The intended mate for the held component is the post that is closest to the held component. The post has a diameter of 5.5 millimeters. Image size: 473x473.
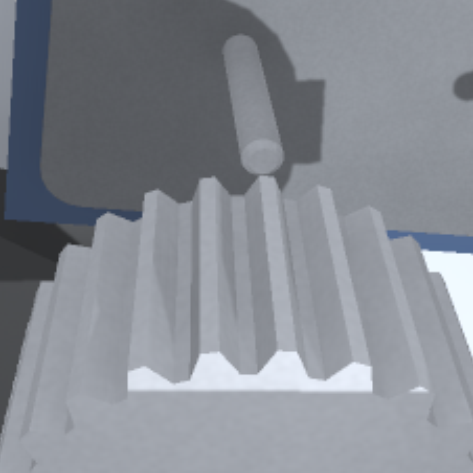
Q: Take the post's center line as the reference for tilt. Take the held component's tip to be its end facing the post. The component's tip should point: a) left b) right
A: a

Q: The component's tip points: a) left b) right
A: b
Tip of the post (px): [263, 161]
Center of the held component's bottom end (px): [241, 353]
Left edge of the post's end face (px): [249, 163]
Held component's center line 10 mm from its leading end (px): [246, 448]
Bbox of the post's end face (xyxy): [248, 149, 277, 173]
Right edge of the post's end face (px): [277, 159]
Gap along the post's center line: 30.2 mm
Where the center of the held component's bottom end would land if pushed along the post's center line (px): [217, 166]
